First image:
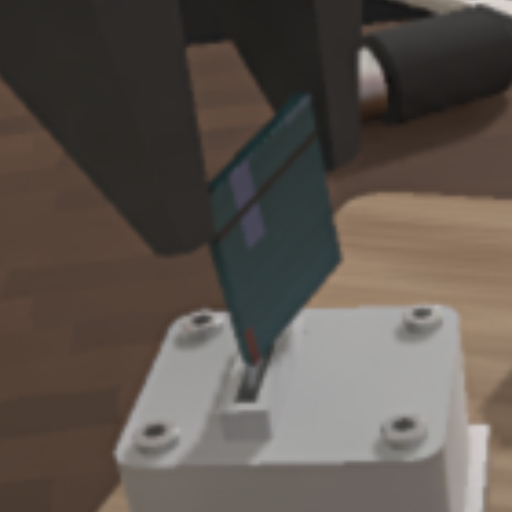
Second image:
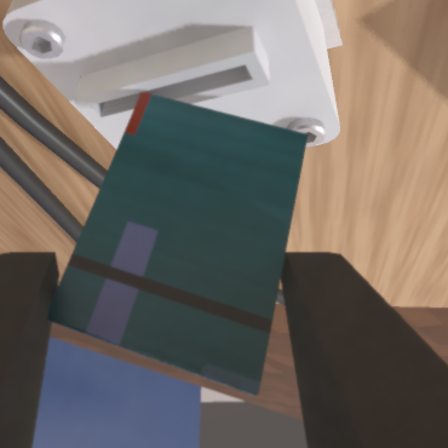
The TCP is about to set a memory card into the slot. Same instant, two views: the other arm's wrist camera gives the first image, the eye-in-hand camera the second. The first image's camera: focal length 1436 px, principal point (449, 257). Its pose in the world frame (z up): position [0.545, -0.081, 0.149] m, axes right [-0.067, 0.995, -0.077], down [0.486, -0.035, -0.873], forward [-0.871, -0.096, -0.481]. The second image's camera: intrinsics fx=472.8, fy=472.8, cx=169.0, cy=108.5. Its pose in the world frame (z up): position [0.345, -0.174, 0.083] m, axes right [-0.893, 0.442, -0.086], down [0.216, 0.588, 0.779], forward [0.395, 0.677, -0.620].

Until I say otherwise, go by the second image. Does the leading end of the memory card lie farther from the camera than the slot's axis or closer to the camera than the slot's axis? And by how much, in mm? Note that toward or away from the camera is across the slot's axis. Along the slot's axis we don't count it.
Farther, 0.6 mm
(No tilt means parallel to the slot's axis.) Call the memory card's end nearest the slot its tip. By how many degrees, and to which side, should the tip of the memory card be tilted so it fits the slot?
13° to the left
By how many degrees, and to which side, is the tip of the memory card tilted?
13° to the right
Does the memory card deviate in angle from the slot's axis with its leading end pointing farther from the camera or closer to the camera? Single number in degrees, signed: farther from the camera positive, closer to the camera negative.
-6
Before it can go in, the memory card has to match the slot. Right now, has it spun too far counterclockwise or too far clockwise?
clockwise
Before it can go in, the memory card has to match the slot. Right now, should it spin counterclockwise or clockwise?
counterclockwise
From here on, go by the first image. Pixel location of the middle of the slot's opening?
(261, 353)
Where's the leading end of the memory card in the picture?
(294, 311)
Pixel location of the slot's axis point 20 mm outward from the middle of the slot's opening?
(241, 232)
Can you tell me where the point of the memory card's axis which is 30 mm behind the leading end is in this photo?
(256, 154)
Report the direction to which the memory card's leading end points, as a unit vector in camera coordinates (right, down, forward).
[0.10, 0.73, 0.68]
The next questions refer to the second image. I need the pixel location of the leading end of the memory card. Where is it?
(221, 115)
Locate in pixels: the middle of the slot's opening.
(166, 93)
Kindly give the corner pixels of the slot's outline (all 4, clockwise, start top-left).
(90, 105), (245, 64), (253, 79), (101, 117)
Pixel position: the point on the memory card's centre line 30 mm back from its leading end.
(153, 336)
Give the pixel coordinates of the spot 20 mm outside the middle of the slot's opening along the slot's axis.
(151, 220)
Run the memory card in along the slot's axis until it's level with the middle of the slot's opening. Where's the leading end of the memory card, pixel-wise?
(222, 99)
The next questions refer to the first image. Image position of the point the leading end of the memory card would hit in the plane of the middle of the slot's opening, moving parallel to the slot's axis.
(297, 327)
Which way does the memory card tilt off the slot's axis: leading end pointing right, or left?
Right
